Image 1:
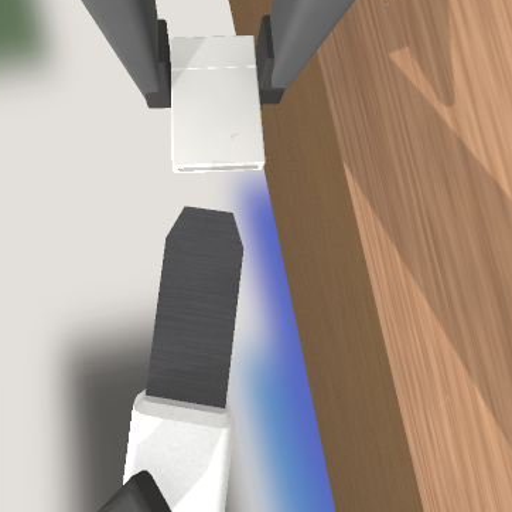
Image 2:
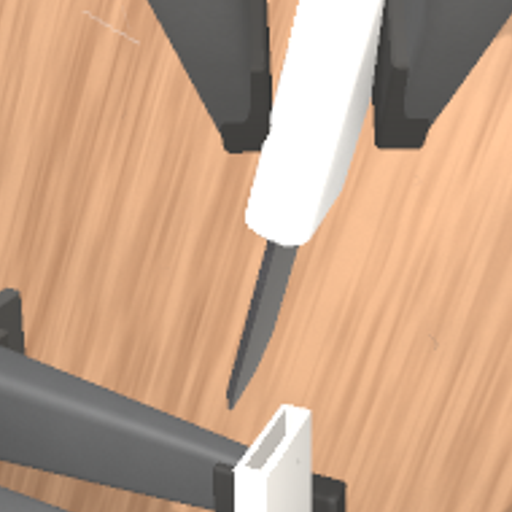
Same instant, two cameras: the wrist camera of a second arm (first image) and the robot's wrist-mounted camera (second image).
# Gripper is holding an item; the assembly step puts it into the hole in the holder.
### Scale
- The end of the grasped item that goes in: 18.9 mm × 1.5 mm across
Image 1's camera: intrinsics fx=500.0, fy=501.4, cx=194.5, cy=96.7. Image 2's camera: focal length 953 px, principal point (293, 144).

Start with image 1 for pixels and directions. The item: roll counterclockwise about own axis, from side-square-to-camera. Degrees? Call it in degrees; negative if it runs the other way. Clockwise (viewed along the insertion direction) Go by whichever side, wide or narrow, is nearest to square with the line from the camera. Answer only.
+1

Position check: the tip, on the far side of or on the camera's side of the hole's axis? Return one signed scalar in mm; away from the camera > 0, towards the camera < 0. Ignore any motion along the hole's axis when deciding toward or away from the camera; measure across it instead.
-5.1

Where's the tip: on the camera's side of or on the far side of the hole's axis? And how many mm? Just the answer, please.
5.1 mm to the camera's side

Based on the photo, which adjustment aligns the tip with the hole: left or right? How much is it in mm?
3.0 mm right

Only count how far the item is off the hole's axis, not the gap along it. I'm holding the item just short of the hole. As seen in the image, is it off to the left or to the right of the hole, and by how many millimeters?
To the left, 3.0 mm

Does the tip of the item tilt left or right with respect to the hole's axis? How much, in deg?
10° right

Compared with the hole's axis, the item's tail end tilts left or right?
Left

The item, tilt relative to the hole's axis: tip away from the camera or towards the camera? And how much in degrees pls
18° towards

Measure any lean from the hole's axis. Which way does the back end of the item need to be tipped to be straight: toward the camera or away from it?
The back end needs to be tipped toward the camera.

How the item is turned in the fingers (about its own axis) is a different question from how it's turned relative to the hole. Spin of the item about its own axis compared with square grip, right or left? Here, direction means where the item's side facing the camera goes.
Right
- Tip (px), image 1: (208, 209)
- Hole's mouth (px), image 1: (218, 168)
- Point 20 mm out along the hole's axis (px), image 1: (222, 247)
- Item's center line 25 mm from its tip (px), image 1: (195, 315)
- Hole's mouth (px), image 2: (274, 437)
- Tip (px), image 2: (242, 389)
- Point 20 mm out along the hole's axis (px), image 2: (272, 347)
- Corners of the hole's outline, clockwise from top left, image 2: (285, 407), (302, 411), (261, 471), (243, 466)
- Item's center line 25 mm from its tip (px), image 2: (269, 294)
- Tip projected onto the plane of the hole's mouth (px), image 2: (244, 441)
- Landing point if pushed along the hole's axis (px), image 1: (206, 163)
